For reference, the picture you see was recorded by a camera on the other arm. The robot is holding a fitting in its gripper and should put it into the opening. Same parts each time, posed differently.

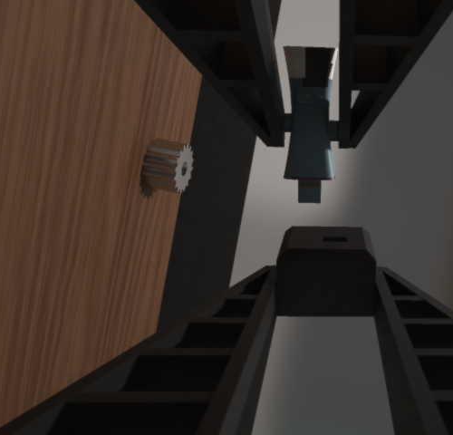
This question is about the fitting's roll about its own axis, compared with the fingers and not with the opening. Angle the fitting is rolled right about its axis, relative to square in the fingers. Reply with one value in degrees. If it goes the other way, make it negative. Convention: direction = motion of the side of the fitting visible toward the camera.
0
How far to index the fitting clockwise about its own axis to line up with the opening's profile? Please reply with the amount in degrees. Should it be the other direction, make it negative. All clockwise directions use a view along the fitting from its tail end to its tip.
-1
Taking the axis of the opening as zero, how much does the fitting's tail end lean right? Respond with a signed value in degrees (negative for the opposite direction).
0
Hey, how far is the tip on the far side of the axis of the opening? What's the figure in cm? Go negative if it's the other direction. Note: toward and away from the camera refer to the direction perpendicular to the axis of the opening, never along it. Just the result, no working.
-0.01
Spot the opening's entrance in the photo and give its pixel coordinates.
(335, 239)
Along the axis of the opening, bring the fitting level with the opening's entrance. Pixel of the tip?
(309, 239)

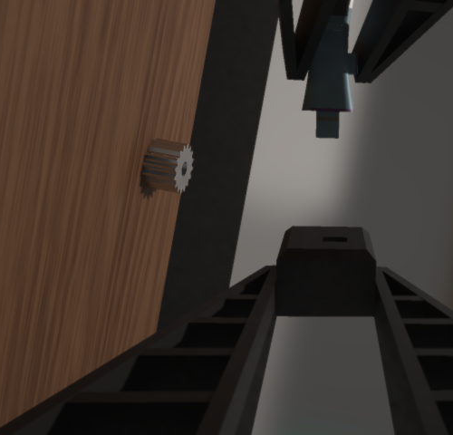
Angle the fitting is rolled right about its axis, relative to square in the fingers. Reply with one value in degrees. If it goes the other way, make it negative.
-17
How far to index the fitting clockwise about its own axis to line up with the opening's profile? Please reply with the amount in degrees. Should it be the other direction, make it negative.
1
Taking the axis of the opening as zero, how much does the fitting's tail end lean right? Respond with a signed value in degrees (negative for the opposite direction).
0
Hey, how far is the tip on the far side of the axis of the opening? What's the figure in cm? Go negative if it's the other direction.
0.15
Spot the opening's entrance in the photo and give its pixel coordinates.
(335, 239)
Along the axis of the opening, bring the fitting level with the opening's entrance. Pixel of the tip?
(325, 237)

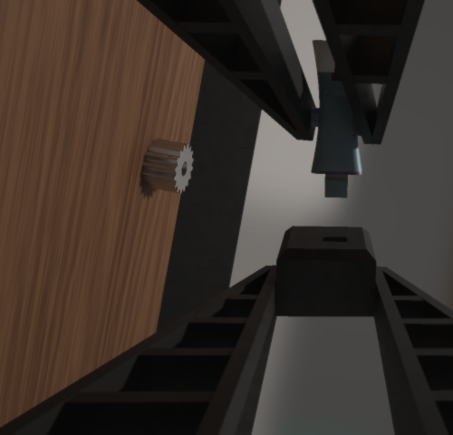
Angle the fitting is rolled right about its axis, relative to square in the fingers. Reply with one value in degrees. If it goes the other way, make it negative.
15
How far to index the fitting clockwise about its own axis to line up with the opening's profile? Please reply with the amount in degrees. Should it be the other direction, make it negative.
0
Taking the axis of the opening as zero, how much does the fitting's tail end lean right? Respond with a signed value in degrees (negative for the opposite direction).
0
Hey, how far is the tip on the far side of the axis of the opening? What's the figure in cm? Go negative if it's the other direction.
-0.02
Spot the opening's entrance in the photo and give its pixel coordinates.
(335, 239)
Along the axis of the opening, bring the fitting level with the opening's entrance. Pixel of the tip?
(335, 239)

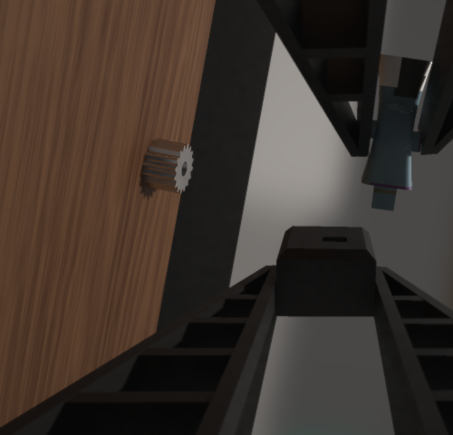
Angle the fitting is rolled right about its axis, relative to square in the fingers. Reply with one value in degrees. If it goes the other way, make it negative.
-3
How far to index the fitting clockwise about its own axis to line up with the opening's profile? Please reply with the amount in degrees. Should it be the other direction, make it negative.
-3
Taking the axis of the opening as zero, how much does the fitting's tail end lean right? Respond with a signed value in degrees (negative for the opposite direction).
6
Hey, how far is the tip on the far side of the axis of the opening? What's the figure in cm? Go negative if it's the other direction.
0.06
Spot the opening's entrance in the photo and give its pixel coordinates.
(335, 239)
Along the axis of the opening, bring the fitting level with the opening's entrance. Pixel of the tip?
(380, 240)

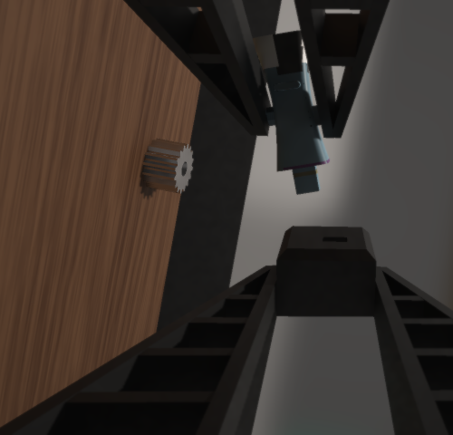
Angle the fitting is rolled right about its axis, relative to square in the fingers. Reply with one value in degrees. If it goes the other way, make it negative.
4
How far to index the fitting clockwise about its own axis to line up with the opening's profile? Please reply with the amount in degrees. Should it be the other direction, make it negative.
-3
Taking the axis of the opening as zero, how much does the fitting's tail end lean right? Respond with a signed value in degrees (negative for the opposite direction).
-11
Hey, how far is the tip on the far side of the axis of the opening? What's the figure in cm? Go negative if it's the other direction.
-0.23
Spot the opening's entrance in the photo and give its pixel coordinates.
(335, 239)
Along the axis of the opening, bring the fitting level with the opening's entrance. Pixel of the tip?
(308, 241)

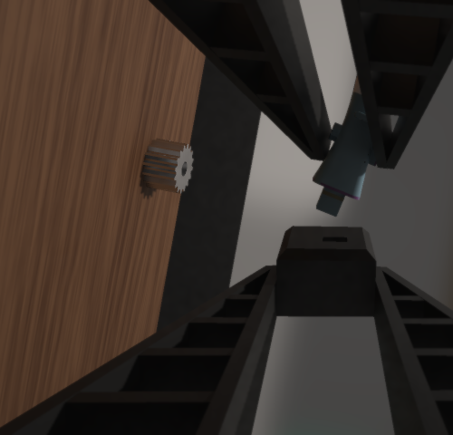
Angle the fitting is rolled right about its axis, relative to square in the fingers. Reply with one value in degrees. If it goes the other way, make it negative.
16
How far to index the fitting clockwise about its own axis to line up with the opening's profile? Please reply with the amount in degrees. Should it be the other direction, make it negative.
0
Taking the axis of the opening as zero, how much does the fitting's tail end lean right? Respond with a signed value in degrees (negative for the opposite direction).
21
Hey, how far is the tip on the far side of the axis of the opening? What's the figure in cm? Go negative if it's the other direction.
0.02
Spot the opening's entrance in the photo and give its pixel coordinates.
(335, 239)
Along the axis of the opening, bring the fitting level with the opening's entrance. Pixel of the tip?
(325, 238)

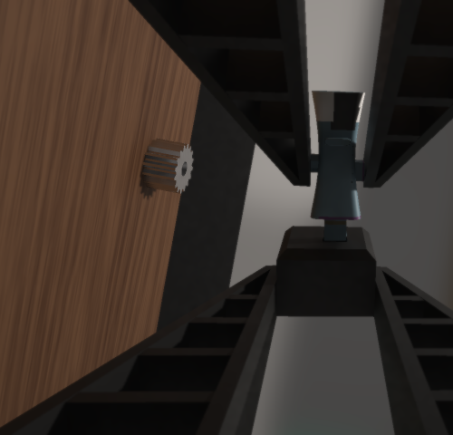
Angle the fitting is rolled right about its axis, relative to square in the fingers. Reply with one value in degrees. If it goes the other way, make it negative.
0
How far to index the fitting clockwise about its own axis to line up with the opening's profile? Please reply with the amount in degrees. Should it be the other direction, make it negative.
0
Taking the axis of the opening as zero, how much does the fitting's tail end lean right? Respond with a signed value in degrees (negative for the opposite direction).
0
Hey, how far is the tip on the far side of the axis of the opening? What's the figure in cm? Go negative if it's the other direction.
0.00
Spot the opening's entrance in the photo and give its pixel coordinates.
(335, 239)
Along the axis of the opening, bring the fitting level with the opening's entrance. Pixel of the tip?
(335, 239)

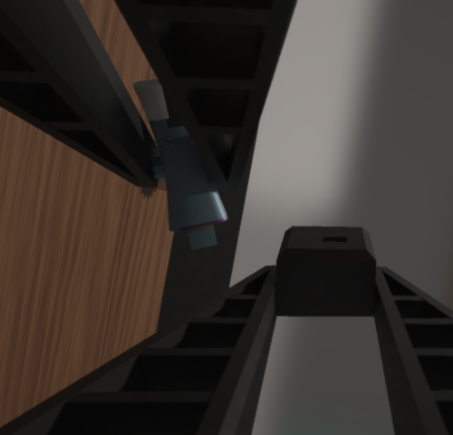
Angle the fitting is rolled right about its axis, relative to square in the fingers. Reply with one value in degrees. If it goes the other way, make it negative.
18
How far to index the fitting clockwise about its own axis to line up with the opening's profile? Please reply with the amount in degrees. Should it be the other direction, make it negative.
17
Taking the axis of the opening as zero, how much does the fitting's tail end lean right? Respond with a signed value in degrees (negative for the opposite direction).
-9
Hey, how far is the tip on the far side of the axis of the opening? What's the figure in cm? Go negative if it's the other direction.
-0.96
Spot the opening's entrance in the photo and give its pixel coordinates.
(335, 239)
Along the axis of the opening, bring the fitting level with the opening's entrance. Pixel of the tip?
(204, 253)
